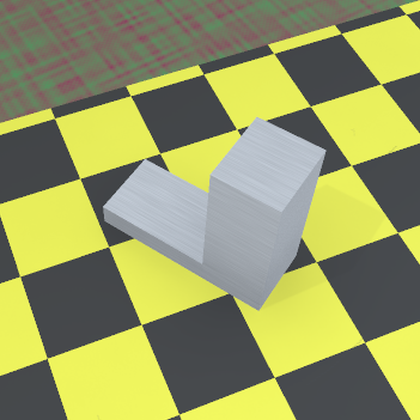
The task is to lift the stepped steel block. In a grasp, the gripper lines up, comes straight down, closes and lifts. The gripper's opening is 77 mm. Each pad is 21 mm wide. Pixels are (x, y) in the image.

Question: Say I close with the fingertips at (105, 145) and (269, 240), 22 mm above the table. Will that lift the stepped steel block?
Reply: No.
